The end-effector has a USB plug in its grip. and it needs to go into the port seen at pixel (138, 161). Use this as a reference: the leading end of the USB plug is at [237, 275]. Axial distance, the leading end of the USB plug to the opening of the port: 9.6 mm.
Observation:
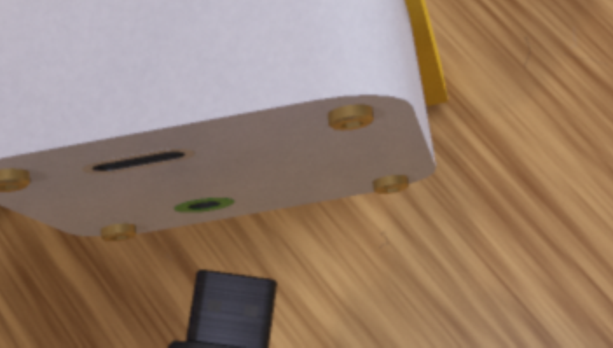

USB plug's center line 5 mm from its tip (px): [229, 327]
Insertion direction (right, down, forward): [-0.14, -0.90, 0.42]
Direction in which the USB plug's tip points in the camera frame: [0.12, -0.91, 0.40]
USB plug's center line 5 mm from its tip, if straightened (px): [242, 326]
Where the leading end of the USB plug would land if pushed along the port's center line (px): [227, 180]
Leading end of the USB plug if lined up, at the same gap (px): [146, 266]

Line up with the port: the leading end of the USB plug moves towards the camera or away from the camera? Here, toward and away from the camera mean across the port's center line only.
Towards

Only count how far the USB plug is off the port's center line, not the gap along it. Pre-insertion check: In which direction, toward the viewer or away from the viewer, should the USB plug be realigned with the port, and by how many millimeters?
Toward the viewer, 12 mm

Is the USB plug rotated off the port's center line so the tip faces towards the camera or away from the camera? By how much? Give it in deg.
Towards, 3°

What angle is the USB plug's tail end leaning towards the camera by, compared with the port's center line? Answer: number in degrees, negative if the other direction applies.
-3

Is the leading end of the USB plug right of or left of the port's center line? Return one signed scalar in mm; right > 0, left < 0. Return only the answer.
9

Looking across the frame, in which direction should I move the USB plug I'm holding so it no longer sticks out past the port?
To the left.

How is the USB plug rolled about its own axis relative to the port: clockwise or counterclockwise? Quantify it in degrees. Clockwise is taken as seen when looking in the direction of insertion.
Clockwise, 16°

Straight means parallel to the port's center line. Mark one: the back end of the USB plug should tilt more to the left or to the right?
right
